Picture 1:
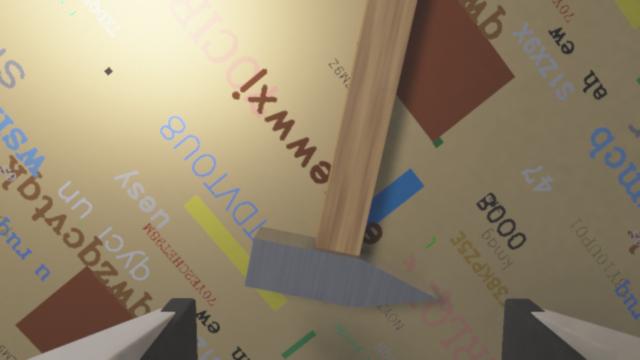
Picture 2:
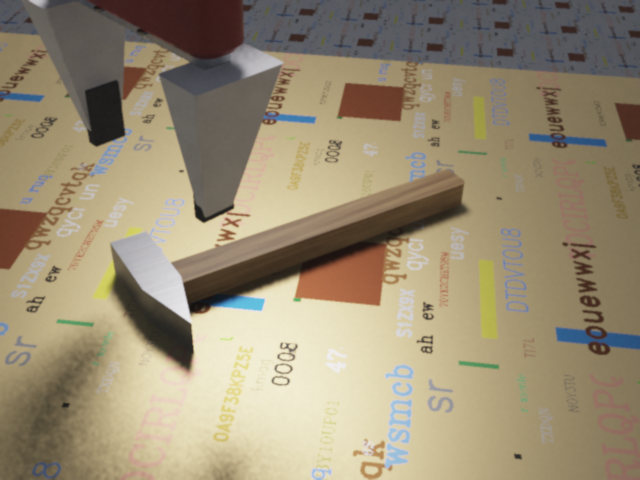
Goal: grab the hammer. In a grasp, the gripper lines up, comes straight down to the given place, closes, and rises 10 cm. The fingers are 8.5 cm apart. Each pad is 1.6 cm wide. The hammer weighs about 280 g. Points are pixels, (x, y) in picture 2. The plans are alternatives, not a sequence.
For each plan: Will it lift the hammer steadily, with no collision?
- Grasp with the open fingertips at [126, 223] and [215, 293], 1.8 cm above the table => No.
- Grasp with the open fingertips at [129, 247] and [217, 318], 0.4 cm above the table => Yes.
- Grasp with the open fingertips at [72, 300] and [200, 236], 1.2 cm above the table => Yes.
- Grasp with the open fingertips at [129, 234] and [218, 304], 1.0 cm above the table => Yes.
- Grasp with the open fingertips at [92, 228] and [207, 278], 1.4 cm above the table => No.
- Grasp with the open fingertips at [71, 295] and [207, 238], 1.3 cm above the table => Yes.
